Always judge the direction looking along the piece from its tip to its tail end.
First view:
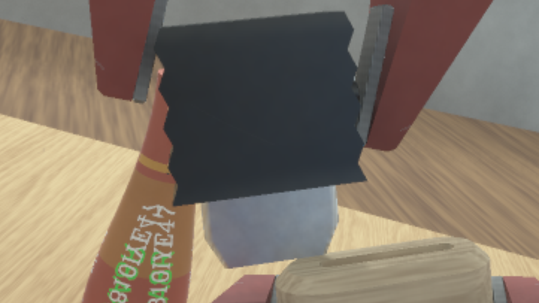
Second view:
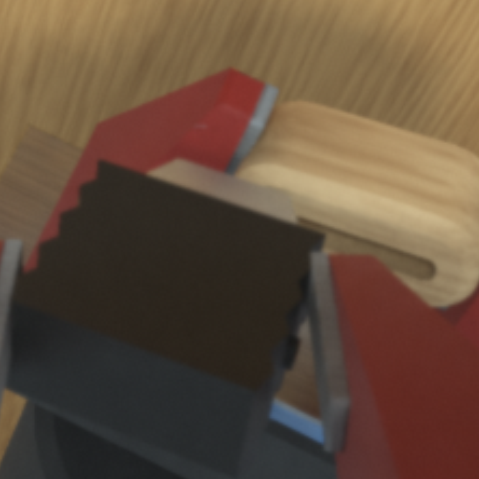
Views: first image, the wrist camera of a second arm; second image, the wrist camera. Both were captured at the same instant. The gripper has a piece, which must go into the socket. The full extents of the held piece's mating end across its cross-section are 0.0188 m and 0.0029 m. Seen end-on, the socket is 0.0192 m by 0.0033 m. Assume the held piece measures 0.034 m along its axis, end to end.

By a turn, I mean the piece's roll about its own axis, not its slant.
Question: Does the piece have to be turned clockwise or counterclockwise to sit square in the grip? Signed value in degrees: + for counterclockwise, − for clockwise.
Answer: -6
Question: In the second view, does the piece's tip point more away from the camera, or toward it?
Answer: Away
